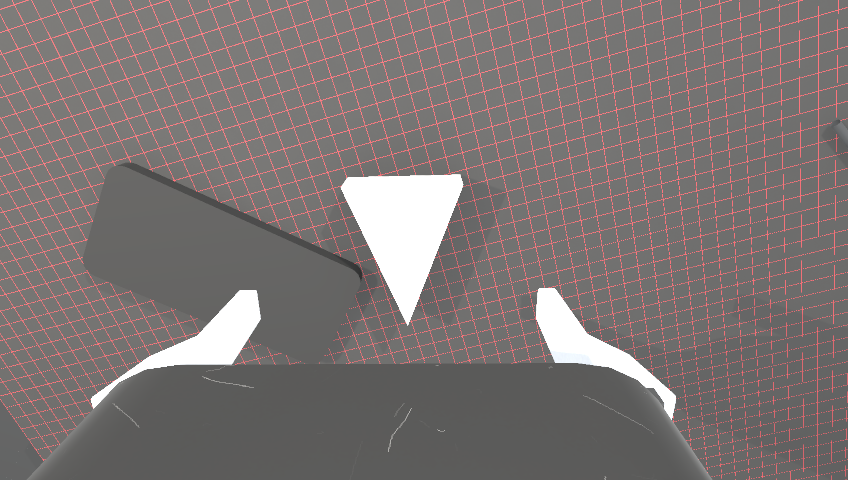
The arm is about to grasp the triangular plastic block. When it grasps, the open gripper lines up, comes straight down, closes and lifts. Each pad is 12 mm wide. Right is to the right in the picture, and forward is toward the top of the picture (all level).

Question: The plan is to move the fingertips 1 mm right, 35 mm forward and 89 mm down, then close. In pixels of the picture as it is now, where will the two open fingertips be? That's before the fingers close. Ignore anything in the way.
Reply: [311, 154] and [506, 152]

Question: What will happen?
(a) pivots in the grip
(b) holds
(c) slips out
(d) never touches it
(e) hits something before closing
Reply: d

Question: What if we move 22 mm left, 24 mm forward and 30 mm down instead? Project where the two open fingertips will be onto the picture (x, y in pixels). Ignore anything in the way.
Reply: [219, 211] and [467, 210]

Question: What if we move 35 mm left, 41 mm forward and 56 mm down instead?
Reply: [206, 153] and [433, 151]

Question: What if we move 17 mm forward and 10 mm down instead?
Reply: [262, 247] and [534, 245]

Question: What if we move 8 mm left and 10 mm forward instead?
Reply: [230, 277] and [514, 275]

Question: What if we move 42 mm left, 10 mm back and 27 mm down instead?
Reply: [178, 295] and [413, 294]

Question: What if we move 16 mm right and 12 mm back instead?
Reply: [309, 337] and [580, 335]

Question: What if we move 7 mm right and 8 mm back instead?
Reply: [282, 325] and [556, 323]

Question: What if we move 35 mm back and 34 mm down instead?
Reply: [294, 340] and [513, 339]
